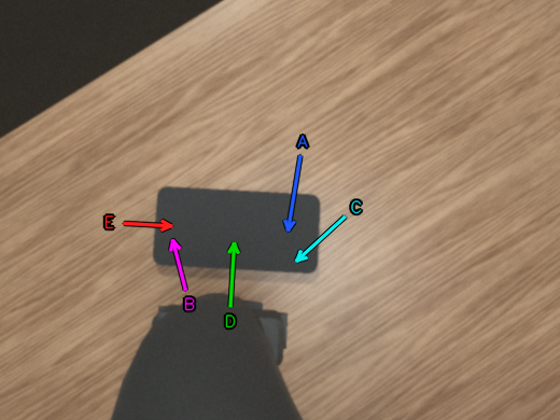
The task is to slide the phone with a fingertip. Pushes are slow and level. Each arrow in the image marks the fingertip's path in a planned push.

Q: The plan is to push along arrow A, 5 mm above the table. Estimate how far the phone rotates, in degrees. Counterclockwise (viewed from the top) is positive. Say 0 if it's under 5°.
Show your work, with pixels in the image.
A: The push goes from (300, 156) to (288, 230).
In the image, it goes mostly down.
The center of mass is at (237, 229).
The push's line passes right of the center of mass.
Pushing down, right of the center of mass, turns it clockwise.
Answer: -23
